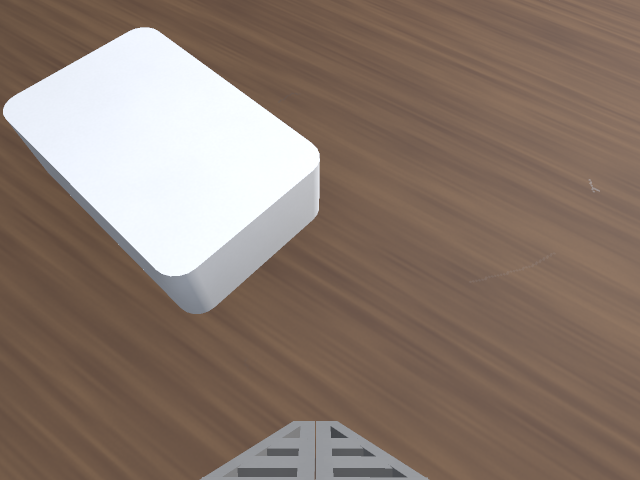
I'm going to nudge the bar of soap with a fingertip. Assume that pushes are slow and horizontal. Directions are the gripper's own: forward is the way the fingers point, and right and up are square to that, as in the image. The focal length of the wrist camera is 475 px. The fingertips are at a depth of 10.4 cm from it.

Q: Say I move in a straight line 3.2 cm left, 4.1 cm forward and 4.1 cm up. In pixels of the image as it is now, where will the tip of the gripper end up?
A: (202, 218)

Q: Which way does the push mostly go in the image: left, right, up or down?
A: up

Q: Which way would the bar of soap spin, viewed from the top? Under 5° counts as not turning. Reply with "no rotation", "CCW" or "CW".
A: no rotation

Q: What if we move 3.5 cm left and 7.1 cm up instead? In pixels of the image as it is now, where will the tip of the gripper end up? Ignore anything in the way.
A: (120, 104)
